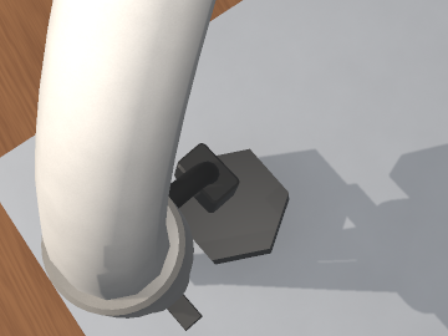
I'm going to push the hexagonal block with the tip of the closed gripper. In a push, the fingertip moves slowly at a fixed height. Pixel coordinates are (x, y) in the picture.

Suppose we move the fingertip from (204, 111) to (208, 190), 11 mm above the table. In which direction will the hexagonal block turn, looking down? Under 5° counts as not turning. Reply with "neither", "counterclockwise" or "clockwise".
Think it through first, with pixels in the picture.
In the picture, it goes mostly down.
The center of mass is at (232, 207).
The push's line passes left of the center of mass.
Pushing down, left of the center of mass, turns it counterclockwise.
Answer: counterclockwise
